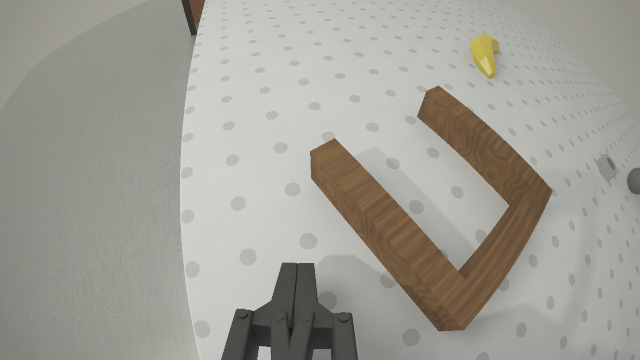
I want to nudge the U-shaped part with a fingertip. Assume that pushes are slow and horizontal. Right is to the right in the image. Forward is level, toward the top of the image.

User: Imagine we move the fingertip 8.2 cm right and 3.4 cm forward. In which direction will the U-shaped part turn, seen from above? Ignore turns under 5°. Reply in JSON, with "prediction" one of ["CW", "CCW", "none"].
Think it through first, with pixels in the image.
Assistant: The push goes from (298, 275) to (433, 215).
In the image, it goes mostly right.
The center of mass is at (462, 201).
The push's line passes through the center of mass.
Pushing right, through the center of mass, slides it with almost no turn.
Answer: {"prediction": "none"}

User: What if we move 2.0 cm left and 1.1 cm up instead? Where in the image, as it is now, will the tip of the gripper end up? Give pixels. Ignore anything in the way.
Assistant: (257, 269)

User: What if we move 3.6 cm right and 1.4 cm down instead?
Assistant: (362, 279)

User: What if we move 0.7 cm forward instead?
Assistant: (298, 263)
